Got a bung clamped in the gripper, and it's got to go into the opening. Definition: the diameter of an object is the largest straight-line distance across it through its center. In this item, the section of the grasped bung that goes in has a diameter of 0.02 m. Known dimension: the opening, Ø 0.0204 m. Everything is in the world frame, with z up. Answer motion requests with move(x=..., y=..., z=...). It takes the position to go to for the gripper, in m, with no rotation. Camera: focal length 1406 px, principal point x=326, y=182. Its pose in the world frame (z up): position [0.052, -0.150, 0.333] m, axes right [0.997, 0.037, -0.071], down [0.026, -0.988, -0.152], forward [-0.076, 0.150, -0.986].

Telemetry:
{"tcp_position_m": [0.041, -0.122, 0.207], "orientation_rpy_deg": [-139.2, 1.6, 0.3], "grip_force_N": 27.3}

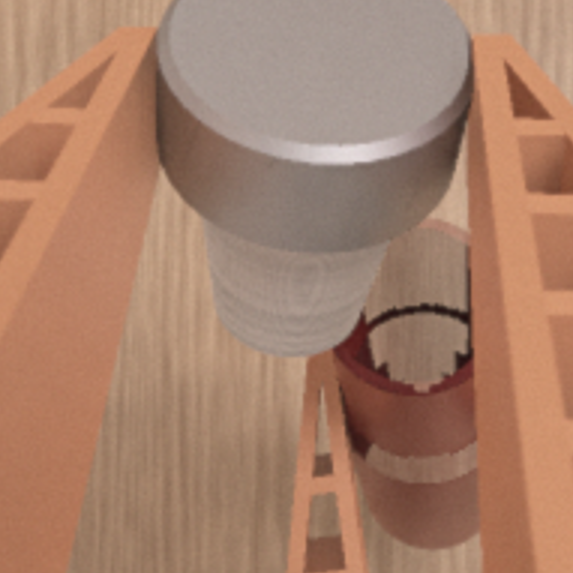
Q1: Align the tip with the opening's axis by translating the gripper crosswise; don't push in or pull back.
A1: move(x=0.053, y=-0.113, z=0.205)
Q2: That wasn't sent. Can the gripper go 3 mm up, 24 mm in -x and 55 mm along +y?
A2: move(x=0.017, y=-0.067, z=0.210)
